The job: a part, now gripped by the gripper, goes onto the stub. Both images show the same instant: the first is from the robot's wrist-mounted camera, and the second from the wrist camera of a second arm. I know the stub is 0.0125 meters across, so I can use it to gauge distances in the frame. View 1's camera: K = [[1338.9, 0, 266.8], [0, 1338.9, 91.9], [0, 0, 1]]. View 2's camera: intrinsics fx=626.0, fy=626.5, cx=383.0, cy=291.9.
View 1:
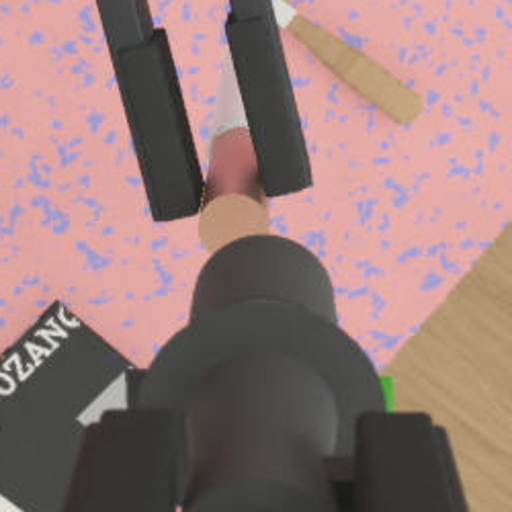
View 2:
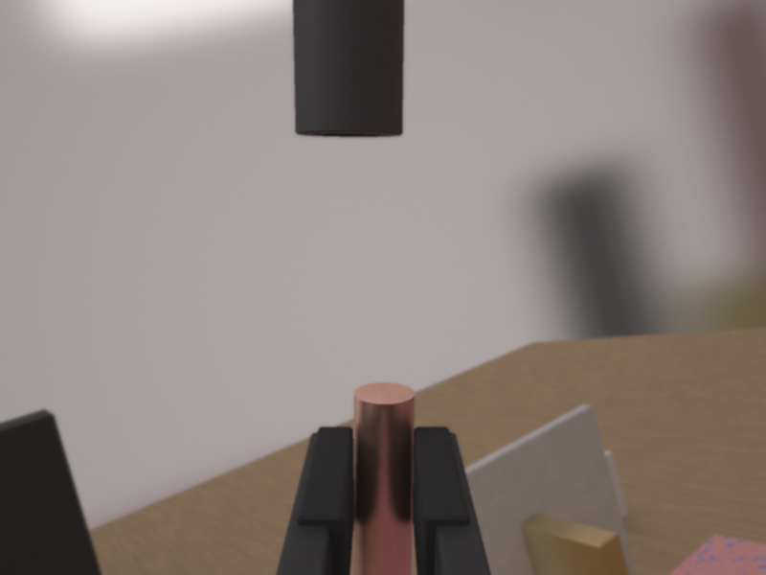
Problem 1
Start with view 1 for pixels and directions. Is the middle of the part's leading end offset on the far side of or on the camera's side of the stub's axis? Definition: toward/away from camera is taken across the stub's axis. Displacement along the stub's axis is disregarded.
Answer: Camera's side
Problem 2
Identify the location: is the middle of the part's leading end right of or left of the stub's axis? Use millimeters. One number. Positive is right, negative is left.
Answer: 5
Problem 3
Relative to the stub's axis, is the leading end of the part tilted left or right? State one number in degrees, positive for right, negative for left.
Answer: 0.0
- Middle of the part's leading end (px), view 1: [263, 301]
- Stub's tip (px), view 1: [233, 228]
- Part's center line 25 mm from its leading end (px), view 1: [262, 376]
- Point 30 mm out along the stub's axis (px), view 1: [228, 287]
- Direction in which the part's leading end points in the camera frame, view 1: [0.00, -0.21, 0.98]
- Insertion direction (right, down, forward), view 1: [0.00, -0.21, 0.98]
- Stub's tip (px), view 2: [384, 392]
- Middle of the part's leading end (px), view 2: [349, 135]
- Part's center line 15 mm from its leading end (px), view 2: [348, 47]
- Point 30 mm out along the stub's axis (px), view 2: [385, 246]
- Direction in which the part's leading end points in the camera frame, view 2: [-0.01, 0.98, 0.20]
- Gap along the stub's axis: 51 mm
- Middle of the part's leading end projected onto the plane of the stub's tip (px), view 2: [350, 400]
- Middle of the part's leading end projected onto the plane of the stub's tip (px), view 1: [265, 196]
